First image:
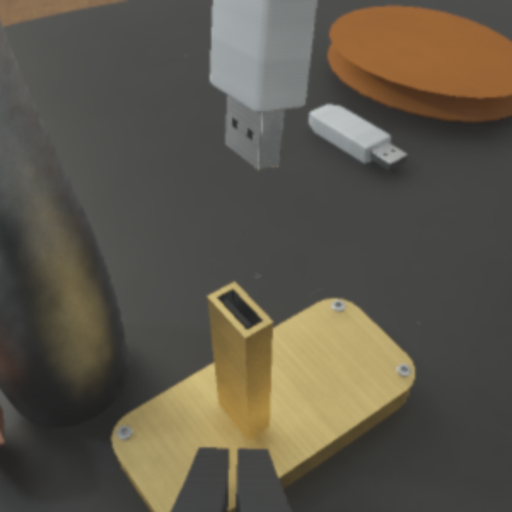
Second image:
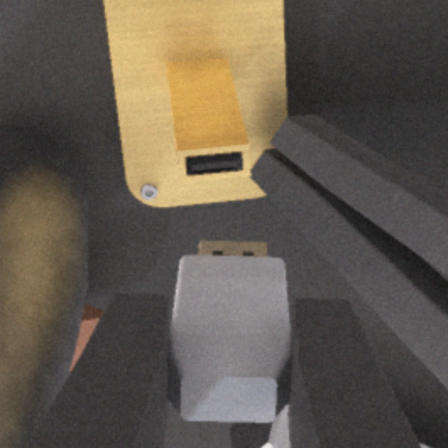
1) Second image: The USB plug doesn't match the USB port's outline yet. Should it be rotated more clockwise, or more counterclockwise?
It should be rotated more counterclockwise.
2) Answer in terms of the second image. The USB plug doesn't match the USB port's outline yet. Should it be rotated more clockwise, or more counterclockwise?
It should be rotated more counterclockwise.
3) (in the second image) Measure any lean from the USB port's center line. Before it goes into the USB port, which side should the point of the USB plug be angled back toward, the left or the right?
It should be angled back toward the left.
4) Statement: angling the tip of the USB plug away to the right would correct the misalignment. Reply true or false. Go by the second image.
false
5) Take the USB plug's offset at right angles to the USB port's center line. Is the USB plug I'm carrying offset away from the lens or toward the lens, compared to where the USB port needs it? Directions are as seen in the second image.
It's offset toward the lens.
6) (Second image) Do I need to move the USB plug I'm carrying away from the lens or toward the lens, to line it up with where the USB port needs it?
I need to move it away from the lens.
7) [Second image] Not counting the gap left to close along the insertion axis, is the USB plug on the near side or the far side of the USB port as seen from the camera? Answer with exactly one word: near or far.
near
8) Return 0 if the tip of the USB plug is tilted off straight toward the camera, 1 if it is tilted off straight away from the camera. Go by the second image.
1
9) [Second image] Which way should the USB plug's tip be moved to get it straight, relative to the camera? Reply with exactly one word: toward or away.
toward
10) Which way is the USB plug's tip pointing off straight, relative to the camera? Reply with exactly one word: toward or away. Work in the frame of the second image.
away
